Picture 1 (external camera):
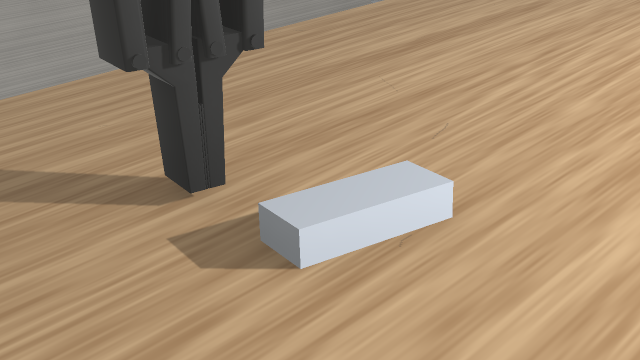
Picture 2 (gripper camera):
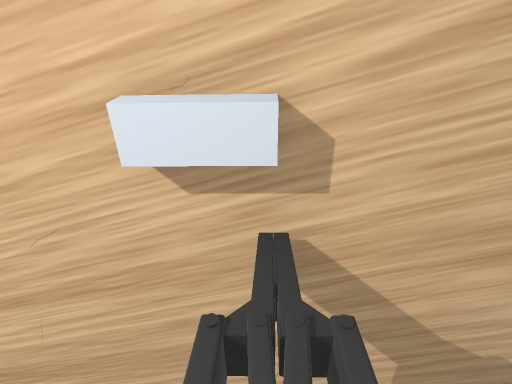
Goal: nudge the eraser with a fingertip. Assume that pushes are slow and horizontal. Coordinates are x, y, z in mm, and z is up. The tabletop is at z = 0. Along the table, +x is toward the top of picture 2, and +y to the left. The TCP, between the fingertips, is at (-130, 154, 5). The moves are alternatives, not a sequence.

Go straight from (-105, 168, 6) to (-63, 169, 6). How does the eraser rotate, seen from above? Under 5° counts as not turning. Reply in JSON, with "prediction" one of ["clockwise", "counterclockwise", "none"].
{"prediction": "counterclockwise"}

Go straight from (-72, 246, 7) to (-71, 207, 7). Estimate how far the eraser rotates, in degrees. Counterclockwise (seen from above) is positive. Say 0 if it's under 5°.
0

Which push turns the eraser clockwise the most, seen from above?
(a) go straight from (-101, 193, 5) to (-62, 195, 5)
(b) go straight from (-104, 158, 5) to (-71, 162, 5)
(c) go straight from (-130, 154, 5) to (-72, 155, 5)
(a)

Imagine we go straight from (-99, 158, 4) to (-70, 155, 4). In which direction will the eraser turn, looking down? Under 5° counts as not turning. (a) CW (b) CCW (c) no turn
b
